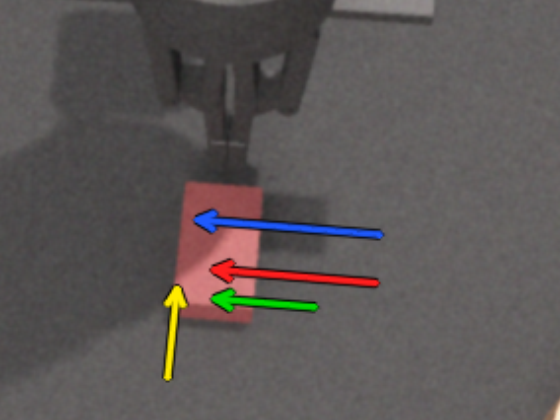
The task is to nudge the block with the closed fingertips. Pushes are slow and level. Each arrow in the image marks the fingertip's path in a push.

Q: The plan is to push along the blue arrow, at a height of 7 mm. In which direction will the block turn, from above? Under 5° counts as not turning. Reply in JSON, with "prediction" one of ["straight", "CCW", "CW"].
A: {"prediction": "CCW"}

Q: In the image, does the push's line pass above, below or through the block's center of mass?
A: Above it

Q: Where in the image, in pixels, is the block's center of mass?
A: (218, 252)

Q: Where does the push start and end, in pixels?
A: From (379, 234) to (197, 219)
